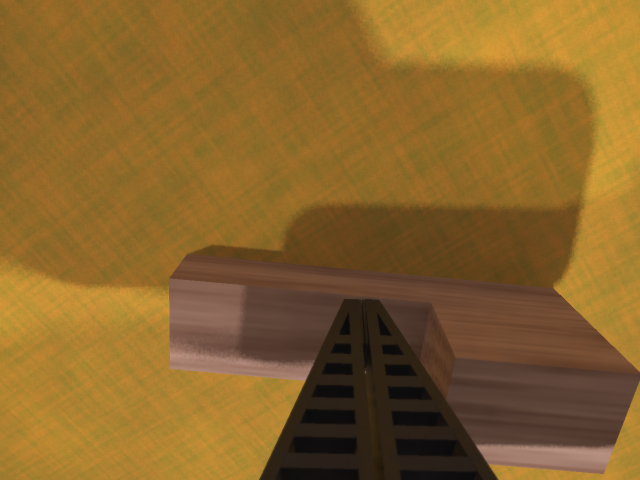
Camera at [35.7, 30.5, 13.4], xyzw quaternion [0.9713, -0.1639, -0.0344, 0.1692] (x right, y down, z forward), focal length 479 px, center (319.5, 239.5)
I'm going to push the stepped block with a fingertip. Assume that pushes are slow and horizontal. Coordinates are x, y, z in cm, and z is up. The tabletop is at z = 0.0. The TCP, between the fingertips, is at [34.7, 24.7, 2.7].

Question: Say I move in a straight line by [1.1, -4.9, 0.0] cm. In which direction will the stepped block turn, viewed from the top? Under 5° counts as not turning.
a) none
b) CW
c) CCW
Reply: c

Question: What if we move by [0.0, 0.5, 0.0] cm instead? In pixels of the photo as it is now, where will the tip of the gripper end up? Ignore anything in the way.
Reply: [353, 293]

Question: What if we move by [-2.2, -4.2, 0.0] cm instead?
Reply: [329, 456]

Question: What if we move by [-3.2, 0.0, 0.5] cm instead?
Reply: [240, 356]

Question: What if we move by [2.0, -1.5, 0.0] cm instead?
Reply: [452, 338]
